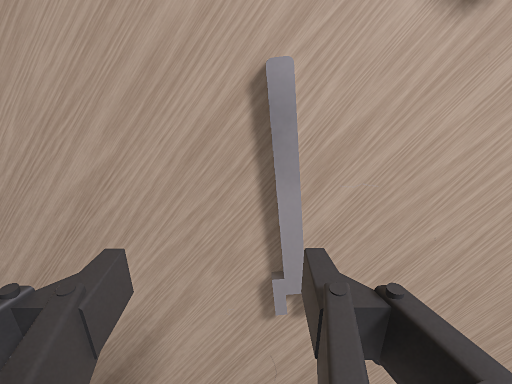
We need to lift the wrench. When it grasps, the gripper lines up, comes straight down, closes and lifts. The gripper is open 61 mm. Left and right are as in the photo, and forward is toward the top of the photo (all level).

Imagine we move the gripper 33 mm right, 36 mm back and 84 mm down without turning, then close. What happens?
It's held firmly, and lifts cleanly.
